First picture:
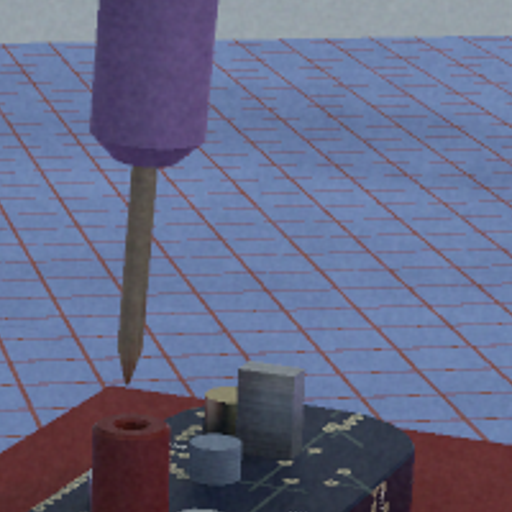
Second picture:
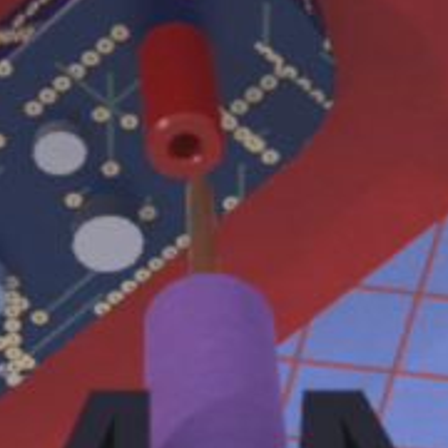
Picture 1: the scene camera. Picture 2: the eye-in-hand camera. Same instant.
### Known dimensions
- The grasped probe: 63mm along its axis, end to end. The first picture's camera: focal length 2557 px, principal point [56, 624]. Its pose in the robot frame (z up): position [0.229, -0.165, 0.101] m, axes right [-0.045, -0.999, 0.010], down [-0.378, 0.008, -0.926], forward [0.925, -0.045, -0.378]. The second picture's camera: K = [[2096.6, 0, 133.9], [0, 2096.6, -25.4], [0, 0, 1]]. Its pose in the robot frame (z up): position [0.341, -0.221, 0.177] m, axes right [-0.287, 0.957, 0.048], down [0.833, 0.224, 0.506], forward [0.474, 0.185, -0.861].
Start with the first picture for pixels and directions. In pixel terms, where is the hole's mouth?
[131, 424]
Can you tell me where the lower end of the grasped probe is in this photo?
[126, 384]
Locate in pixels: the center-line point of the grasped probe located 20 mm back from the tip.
[146, 148]
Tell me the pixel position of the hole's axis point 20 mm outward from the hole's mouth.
[136, 188]
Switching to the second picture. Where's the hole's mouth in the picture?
[186, 148]
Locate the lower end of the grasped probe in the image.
[197, 169]
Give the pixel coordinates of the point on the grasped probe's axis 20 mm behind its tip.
[207, 317]
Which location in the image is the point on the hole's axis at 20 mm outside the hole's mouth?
[204, 304]
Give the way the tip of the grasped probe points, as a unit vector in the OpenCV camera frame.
[-0.01, -0.45, 0.89]
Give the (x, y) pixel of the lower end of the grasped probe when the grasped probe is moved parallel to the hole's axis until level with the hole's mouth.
[194, 143]
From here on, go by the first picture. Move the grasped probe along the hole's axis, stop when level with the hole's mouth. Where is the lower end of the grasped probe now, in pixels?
[126, 426]
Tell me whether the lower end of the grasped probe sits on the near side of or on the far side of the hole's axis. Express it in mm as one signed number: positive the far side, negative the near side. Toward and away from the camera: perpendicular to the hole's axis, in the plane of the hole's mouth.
-0.8
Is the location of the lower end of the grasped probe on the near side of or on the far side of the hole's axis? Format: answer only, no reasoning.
Near side
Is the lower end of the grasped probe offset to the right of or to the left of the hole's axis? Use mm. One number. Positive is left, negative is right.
0.5
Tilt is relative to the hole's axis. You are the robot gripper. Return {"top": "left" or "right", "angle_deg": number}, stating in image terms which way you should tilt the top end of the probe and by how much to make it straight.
{"top": "left", "angle_deg": 3.3}
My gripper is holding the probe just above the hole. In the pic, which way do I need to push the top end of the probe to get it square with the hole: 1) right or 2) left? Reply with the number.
2
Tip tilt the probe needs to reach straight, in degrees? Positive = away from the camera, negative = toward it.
-2.5°
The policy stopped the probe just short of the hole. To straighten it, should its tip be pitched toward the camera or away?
Its tip should be pitched toward the camera.
